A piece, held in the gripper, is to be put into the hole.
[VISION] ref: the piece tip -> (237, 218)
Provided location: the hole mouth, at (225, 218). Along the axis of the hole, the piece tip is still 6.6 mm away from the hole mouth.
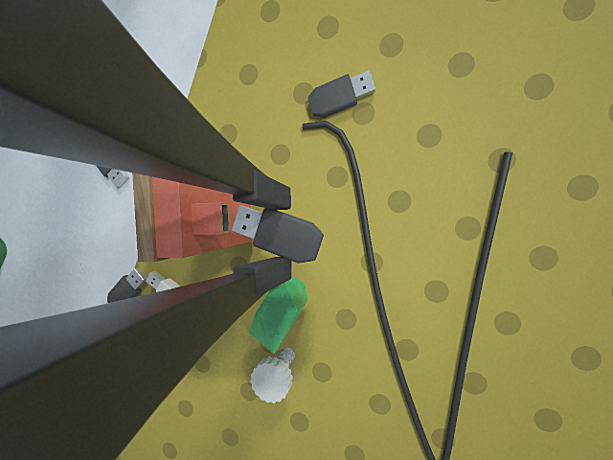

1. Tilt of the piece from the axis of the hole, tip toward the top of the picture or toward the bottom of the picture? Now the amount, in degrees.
Up, 20°
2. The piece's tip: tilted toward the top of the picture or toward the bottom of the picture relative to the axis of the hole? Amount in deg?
Up, 20°
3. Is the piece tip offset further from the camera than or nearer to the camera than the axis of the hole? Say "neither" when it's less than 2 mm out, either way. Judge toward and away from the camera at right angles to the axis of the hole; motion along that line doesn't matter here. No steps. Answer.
neither
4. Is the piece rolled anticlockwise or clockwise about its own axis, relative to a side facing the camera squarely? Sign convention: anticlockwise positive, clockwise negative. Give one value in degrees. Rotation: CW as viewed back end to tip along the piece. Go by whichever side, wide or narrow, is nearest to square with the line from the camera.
7
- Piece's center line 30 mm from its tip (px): (297, 240)
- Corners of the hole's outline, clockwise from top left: (221, 205), (227, 205), (228, 231), (223, 232)
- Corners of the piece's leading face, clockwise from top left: (239, 204), (243, 205), (236, 230), (231, 230)
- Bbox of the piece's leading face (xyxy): [231, 204, 243, 230]
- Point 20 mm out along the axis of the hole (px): (265, 217)
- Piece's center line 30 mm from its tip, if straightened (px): (301, 216)
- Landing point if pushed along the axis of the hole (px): (224, 218)
